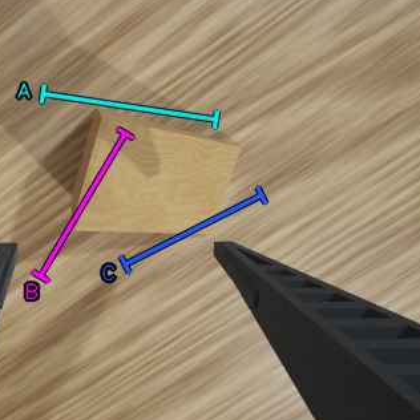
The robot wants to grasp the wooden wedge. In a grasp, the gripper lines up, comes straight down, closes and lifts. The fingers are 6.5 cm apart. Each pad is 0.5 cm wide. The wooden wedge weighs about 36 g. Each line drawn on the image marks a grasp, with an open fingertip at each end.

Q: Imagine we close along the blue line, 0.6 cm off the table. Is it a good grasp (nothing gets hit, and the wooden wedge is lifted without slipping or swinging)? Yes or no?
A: No
